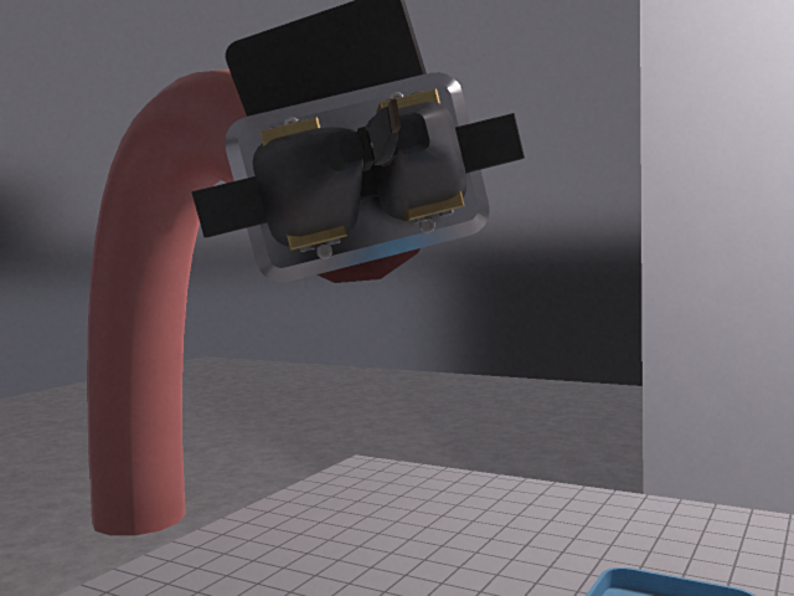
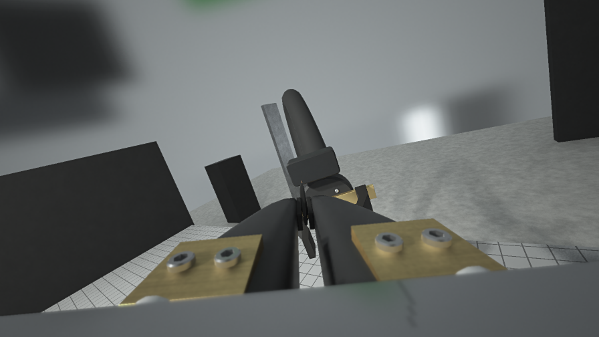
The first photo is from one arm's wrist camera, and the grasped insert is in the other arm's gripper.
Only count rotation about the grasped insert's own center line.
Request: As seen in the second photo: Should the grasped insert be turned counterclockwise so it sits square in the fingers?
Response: no

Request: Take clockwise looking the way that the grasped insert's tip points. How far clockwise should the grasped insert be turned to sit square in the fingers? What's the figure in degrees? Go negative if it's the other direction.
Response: 5
